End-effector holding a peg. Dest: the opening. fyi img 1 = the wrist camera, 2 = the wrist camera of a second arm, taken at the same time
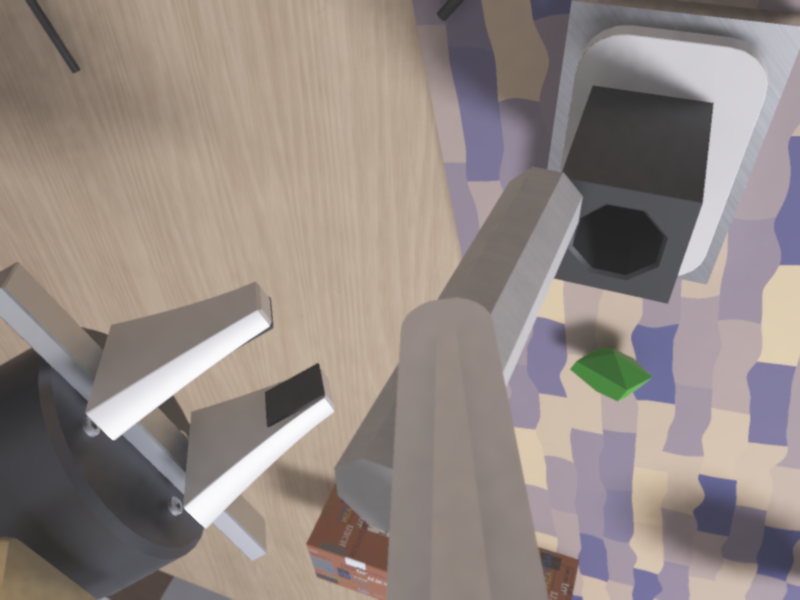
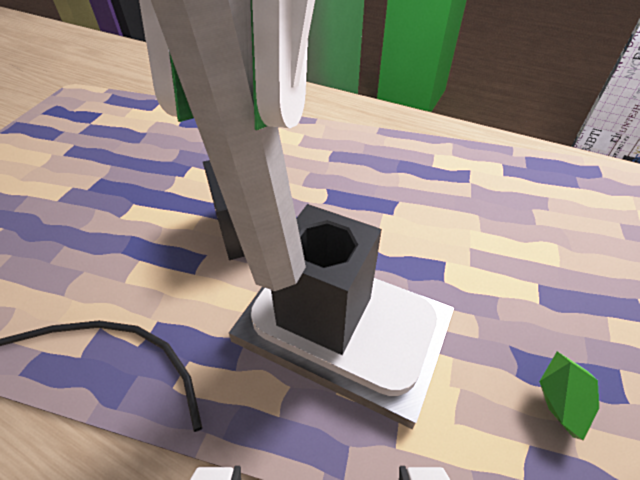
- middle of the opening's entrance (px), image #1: x=616, y=243
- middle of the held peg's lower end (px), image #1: x=543, y=201
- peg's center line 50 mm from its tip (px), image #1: x=470, y=342
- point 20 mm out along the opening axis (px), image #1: x=602, y=300
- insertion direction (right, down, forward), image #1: [0.35, -0.67, 0.66]
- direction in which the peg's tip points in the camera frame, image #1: [0.41, -0.61, 0.68]
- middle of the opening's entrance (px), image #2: x=325, y=243
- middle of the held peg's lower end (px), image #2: x=277, y=267
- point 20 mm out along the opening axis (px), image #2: x=326, y=200
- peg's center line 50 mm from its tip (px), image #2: x=241, y=139
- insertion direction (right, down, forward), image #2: [0.00, 0.68, 0.74]
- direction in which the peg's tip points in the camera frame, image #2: [0.09, 0.65, 0.75]
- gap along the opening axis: 1.3 mm
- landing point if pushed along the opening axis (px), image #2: x=278, y=270
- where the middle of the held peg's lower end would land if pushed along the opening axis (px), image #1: x=544, y=198
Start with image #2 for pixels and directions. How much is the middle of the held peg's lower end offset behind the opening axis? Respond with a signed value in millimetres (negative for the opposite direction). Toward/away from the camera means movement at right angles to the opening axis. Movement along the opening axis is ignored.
-11.0
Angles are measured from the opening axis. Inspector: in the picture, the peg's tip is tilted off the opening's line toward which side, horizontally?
Right
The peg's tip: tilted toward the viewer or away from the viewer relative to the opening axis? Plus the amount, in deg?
away, 1°
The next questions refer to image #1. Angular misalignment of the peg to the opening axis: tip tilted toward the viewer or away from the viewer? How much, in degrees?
away, 4°
